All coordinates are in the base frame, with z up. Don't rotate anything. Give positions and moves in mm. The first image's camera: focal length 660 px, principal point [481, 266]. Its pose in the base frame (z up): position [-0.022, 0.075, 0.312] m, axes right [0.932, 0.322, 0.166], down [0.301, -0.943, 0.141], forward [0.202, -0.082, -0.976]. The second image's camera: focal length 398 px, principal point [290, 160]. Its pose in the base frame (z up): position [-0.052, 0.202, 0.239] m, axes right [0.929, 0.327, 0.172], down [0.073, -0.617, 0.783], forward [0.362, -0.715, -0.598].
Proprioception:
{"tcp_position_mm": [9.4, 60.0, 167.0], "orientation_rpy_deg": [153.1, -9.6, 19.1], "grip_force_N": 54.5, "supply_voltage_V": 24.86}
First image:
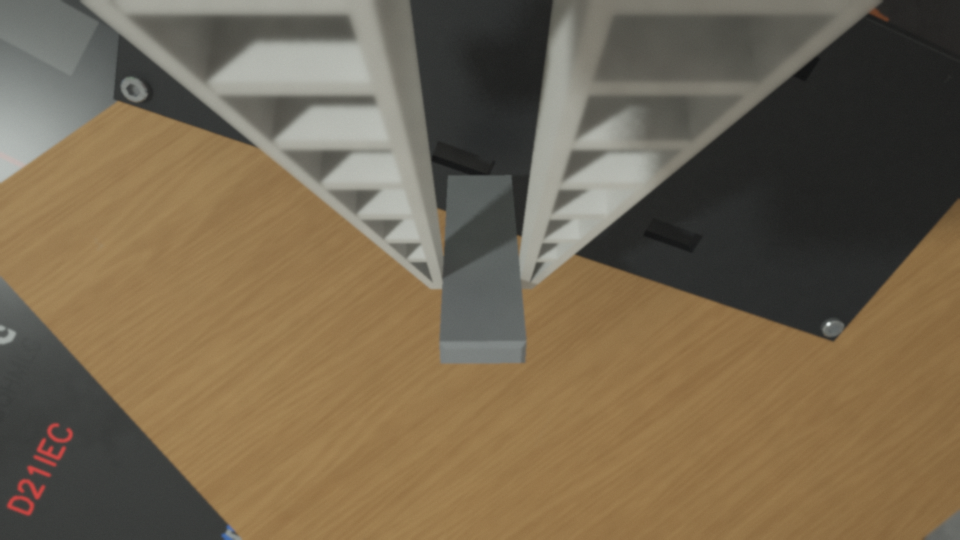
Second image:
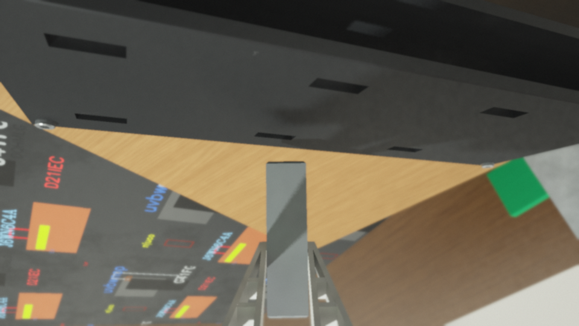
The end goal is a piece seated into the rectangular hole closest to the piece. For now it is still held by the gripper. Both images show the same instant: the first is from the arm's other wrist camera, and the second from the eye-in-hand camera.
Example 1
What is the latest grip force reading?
54.5 N
